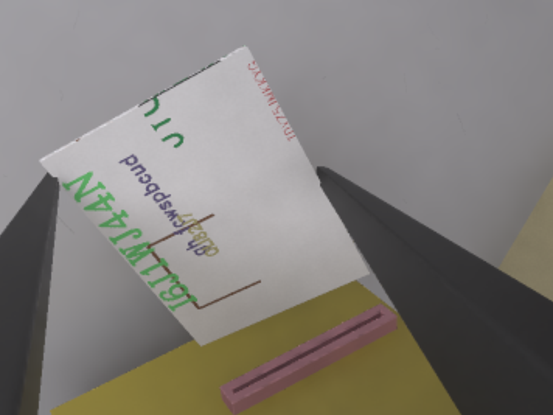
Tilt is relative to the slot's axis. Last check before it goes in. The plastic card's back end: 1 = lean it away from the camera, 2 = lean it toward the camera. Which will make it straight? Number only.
1
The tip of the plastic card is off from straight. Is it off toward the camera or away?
away
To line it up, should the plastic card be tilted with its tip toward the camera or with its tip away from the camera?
Tilt it 12.5° with its tip toward the camera.
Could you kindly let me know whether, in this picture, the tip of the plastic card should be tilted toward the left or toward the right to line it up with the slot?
The tip should be tilted toward the left.
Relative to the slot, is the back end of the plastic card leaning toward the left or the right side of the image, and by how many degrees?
Toward the left side, 17.4 degrees
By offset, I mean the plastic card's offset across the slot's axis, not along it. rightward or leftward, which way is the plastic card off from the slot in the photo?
leftward
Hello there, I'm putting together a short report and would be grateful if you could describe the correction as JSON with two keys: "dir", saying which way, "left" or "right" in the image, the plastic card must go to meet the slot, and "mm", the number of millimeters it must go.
{"dir": "right", "mm": 7}
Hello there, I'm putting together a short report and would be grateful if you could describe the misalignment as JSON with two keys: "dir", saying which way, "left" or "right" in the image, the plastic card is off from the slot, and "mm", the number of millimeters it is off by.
{"dir": "left", "mm": 7}
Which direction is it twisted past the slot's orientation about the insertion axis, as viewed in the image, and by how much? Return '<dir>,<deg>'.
clockwise,20.6
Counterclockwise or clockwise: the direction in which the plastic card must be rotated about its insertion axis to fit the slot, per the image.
counterclockwise
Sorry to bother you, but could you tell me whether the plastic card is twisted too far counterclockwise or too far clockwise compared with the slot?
Clockwise
